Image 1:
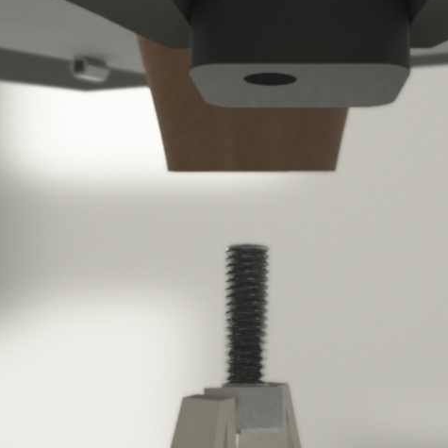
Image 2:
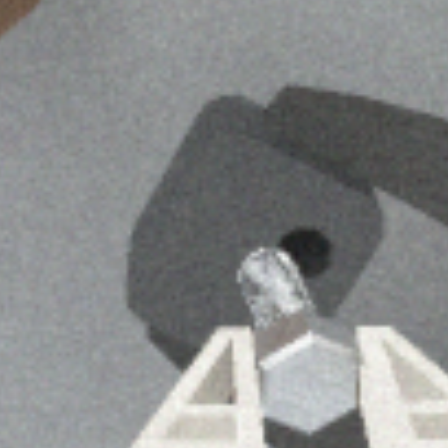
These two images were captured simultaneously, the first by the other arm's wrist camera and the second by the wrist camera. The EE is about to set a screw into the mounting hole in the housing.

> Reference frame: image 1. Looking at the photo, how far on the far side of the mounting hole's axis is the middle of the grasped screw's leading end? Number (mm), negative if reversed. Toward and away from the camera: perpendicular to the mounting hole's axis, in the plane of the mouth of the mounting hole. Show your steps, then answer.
Image 1: tip at (247, 247), mounting hole at (270, 79)
Image 2: tip at (266, 272), mounting hole at (304, 253)
Let g be the gap along the axis, d the offset away from image 1's camera, and s the offset to the right in image 1
s ≈ -3.5 mm
In image 1 it looks 29.2 mm out along the axis: 0.97 g + 0.25 d = 29.2
In image 2 it looks 1.5 mm out along the axis: 0.4 g - 0.64 d + 0.66 s = 1.5
Solving: g = 27.2 mm, d = 11.1 mm
Answer: 11.1
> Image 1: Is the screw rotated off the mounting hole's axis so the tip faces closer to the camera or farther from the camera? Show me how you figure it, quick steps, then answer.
If it were straight, the screw would be seen about 88° from end-on
It's seen about 80° from end-on
Its rear end leans 88 - 80 = 8° closer to the camera, so its tip points farther from the camera
Answer: farther
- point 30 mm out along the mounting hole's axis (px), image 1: (268, 263)
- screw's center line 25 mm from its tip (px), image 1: (244, 402)
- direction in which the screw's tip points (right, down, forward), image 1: [0.00, -0.94, 0.35]
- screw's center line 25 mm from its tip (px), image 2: (303, 368)
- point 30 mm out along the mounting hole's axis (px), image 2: (322, 338)
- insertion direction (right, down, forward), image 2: [-0.01, -0.35, 0.94]
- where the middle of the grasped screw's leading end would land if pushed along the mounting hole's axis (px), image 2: (257, 201)
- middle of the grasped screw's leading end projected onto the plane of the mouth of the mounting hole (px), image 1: (249, 94)
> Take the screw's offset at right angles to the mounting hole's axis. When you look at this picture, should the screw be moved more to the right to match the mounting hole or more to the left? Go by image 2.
right
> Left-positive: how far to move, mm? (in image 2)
-5.9 mm
